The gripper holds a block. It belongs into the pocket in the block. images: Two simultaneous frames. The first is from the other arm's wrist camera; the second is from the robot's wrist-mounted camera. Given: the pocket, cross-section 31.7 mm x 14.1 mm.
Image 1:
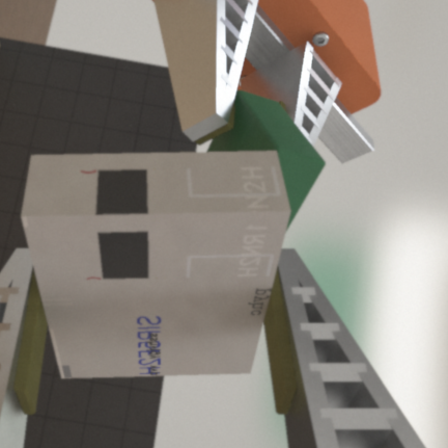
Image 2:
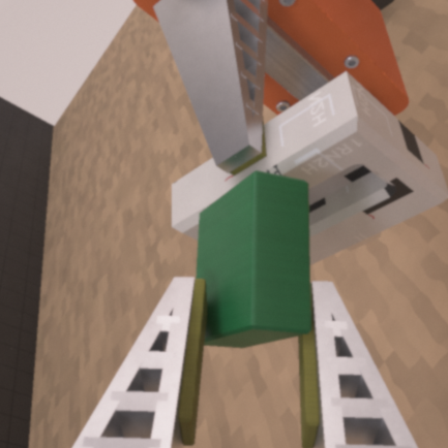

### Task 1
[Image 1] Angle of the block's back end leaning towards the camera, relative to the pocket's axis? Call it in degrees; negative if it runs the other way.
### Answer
-13
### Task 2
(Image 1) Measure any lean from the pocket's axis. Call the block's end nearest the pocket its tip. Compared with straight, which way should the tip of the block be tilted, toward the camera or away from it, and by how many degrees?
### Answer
Away from the camera, 13°
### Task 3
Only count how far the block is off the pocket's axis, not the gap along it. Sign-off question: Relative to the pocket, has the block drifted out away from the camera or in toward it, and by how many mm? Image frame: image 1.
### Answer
Out away from the camera, 7.3 mm
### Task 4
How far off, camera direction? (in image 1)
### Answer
7.3 mm too far from the camera.
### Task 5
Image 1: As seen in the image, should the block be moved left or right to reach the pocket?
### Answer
Left
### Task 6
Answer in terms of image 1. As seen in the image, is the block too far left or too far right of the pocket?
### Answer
Too far right
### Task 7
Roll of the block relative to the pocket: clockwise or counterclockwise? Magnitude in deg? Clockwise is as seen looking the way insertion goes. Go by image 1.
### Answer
Counterclockwise, 23°
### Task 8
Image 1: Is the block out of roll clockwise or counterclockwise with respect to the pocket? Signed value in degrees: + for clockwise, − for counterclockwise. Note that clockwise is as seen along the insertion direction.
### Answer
-23
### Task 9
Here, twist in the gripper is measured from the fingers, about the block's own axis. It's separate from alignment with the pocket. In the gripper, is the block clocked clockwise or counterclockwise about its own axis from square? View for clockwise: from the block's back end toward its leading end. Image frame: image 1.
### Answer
Clockwise
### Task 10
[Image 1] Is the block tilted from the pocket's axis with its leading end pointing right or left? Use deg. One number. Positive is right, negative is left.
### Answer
10
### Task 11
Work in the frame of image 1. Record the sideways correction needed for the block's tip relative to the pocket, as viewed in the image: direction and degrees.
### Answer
Left, 10°
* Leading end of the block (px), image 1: [271, 213]
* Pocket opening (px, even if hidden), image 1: [162, 229]
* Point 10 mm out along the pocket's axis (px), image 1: [160, 193]
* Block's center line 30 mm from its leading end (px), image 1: [234, 147]
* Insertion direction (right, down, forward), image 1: [0.03, 0.71, -0.70]
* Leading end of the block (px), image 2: [250, 196]
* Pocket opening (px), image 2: [322, 207]
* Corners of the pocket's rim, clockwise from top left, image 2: [257, 223], [359, 167], [391, 191], [291, 242]
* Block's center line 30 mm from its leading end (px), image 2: [247, 334]
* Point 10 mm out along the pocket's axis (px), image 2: [329, 241]
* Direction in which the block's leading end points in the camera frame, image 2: [0.01, -0.92, 0.38]
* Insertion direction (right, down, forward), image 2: [-0.08, -0.78, 0.62]
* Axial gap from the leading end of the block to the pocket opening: 0.0067 m
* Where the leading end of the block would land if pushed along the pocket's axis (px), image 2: [248, 173]
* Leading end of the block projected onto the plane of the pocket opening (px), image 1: [276, 237]
